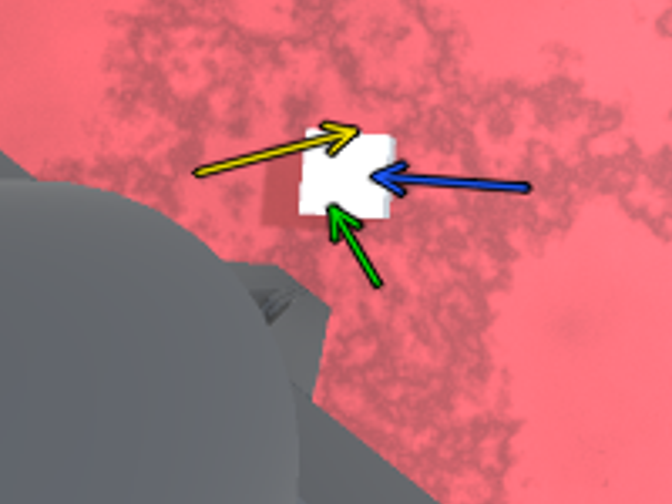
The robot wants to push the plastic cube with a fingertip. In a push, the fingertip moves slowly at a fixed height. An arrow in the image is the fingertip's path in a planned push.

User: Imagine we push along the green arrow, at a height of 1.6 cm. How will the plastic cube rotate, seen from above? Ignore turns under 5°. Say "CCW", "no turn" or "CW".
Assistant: CW
